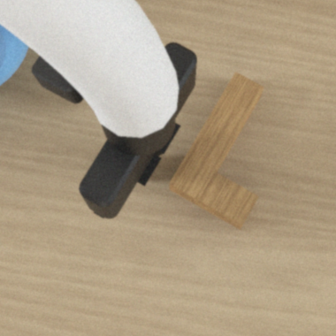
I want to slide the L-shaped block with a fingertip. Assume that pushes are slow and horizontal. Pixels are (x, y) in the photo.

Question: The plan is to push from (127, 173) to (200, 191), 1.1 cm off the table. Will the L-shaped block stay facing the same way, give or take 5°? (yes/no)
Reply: no
